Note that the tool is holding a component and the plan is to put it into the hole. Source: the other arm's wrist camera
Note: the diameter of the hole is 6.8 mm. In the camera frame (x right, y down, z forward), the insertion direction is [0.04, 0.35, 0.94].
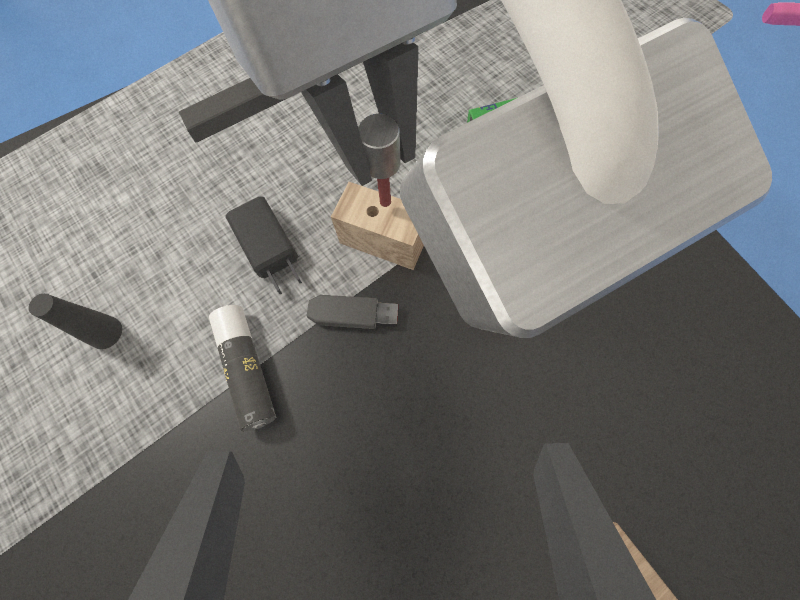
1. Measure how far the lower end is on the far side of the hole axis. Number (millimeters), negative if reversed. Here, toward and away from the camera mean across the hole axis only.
0.2
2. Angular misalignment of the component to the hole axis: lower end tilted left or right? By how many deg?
0.4° left
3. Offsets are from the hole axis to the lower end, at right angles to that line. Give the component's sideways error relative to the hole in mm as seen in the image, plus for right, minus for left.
+7.5 mm
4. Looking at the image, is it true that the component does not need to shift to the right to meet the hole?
Yes
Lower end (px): (385, 201)
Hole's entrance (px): (372, 211)
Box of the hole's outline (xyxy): [366, 205, 378, 216]
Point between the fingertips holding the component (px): (381, 164)
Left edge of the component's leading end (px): (379, 202)
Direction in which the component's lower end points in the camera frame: [0.03, 0.33, 0.94]
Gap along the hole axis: 7.3 mm
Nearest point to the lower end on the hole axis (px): (371, 204)
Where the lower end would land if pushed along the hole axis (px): (386, 209)
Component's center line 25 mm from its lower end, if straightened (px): (382, 174)
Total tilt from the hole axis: 1.2°
